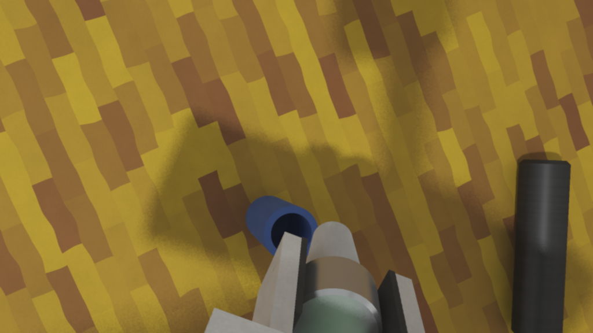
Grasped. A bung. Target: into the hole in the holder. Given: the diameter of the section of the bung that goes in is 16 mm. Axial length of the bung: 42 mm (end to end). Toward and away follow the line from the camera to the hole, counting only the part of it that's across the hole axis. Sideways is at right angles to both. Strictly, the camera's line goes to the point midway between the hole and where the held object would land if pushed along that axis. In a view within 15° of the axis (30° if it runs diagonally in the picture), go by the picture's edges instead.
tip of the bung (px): (332, 238)
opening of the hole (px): (291, 233)
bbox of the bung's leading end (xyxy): [312, 221, 352, 255]
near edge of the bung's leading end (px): (316, 228)
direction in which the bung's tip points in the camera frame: [0.06, -0.37, 0.93]
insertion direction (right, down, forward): [-0.23, -0.03, 0.97]
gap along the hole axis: 47.2 mm
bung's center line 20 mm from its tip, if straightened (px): (355, 251)
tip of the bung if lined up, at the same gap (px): (326, 257)
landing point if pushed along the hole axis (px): (296, 219)
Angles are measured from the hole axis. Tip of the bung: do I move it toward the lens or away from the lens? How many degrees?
Toward the lens, 3°
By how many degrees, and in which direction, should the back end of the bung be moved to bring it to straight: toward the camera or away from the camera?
3°, away from the camera
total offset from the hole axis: 5.9 mm
